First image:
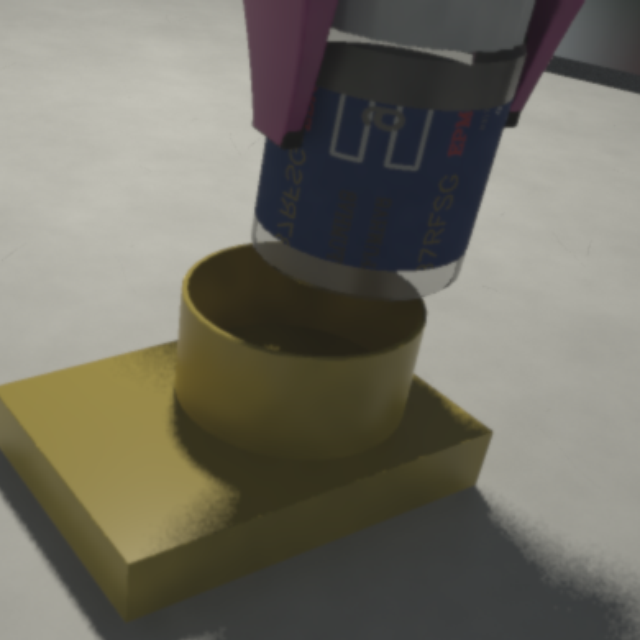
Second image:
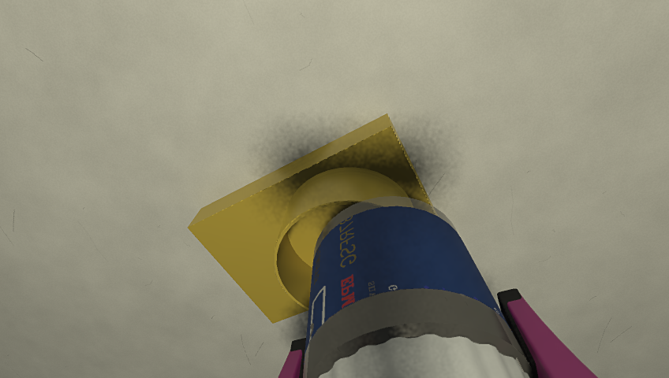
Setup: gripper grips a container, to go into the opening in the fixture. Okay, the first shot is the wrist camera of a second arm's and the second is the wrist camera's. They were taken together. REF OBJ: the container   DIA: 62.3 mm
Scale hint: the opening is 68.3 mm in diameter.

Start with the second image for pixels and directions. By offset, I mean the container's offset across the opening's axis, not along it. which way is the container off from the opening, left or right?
right

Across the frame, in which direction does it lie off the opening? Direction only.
right

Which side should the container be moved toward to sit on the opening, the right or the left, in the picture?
left

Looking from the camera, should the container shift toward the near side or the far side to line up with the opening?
Far side

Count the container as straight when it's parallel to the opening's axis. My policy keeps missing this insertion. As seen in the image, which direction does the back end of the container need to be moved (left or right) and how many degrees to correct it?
Left, 2.4 degrees

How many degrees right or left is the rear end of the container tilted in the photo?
2.4° right.

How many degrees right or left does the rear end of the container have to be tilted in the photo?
2.4° left.
